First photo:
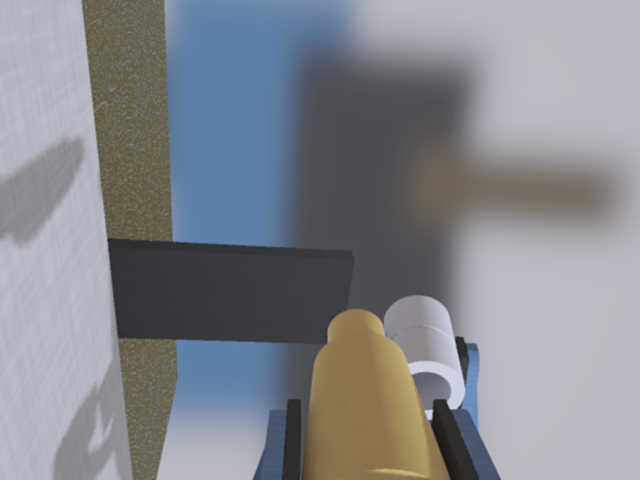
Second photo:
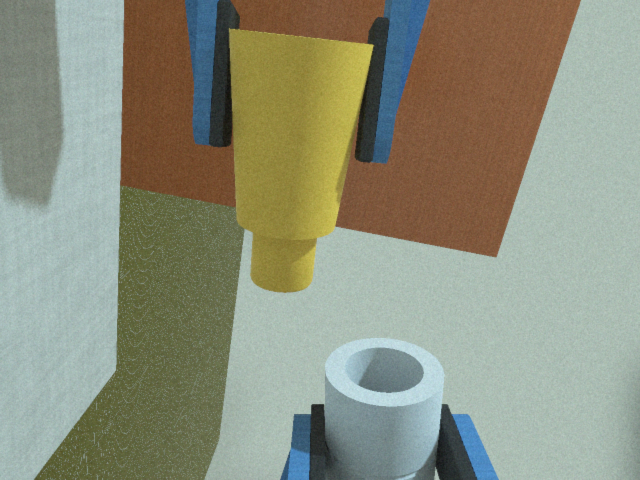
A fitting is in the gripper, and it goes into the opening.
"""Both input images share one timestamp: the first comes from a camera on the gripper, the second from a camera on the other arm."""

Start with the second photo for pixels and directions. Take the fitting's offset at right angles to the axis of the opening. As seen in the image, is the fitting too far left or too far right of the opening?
Too far left
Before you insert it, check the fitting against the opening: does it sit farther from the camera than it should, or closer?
Farther
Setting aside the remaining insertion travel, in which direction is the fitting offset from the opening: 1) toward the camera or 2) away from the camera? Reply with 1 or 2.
2
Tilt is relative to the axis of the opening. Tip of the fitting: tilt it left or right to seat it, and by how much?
Right by 6°
